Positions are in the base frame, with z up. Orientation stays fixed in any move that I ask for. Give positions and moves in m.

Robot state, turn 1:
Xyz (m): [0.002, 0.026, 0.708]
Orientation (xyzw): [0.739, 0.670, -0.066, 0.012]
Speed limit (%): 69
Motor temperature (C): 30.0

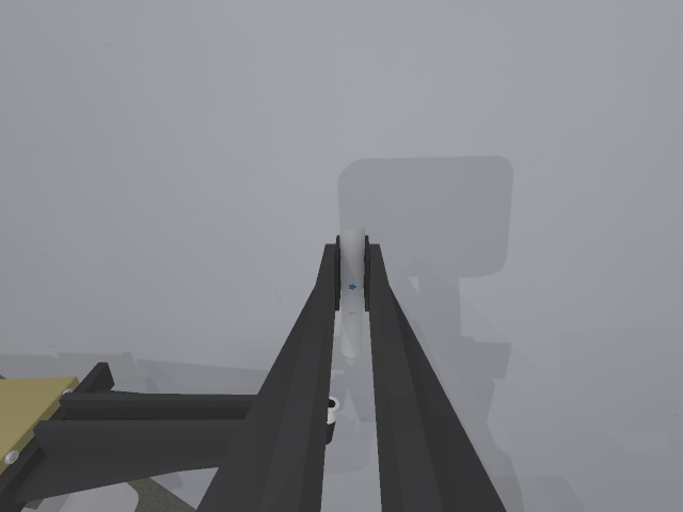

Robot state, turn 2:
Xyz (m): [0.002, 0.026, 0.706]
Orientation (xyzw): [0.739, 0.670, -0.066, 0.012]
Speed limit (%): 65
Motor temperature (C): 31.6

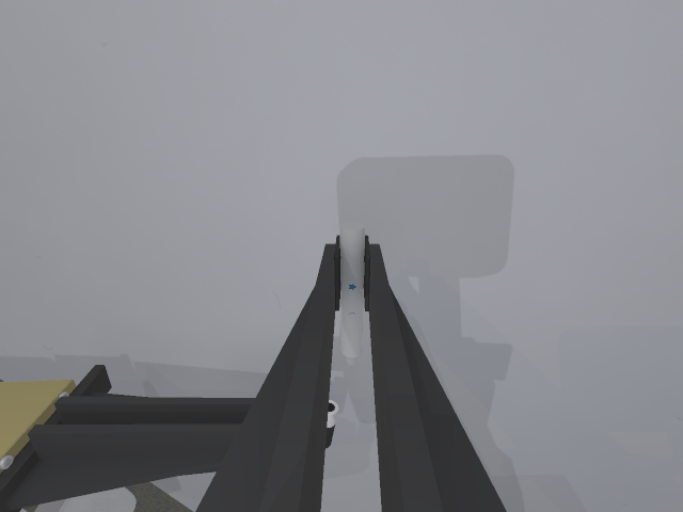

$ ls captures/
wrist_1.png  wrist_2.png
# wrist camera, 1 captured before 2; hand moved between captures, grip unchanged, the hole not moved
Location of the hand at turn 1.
[0.002, 0.026, 0.708]
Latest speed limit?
65%
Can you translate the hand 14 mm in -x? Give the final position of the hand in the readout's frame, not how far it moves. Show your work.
Now at [0.002, 0.026, 0.706]
Move by [-0.014, 0.000, 0.000]
x: 0.002 - 0.014 = -0.012
y: 0.026 + 0.000 = 0.026
z: 0.706 + 0.000 = 0.706
=> [-0.012, 0.026, 0.706]
